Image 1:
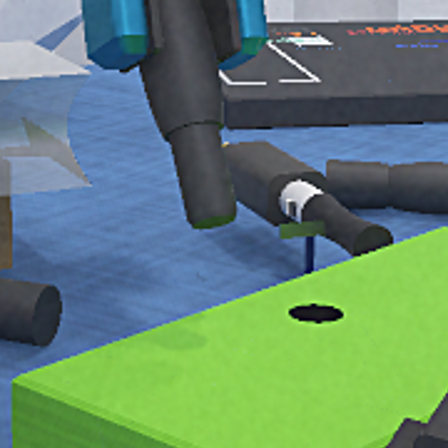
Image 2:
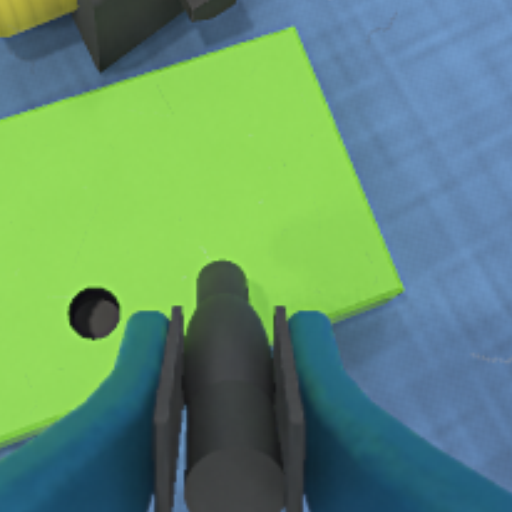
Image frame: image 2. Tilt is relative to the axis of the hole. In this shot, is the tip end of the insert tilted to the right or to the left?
It's tilted to the right.
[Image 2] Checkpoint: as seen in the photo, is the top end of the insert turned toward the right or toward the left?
left
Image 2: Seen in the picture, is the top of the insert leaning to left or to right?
left
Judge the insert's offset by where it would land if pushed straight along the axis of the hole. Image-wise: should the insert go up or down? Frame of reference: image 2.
Down
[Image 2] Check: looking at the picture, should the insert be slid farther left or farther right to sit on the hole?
Farther left
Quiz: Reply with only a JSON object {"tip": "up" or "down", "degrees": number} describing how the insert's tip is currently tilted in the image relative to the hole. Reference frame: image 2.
{"tip": "up", "degrees": 34}
